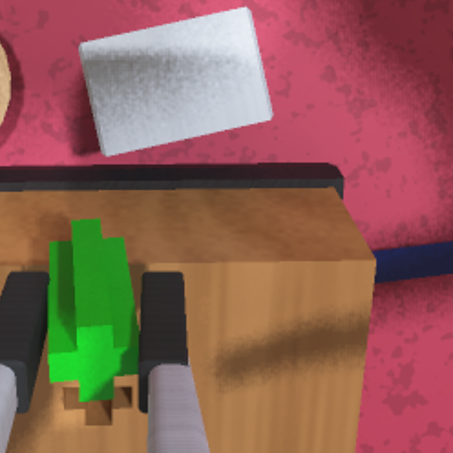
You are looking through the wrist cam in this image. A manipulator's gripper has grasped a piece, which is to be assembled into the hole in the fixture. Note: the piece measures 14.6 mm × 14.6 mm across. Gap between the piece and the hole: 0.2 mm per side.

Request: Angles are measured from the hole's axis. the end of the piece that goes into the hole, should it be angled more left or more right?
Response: right

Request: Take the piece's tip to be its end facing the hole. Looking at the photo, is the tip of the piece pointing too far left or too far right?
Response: It's pointing too far left.

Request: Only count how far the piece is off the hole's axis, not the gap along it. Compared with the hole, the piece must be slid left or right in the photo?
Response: Right

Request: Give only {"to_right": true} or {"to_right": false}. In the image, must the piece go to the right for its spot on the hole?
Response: {"to_right": true}

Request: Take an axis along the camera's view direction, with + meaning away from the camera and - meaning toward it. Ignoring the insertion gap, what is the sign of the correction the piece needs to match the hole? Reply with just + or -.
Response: +

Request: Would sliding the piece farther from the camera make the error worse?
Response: No

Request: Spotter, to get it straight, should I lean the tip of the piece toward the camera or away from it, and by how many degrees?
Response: Away from the camera, 2°
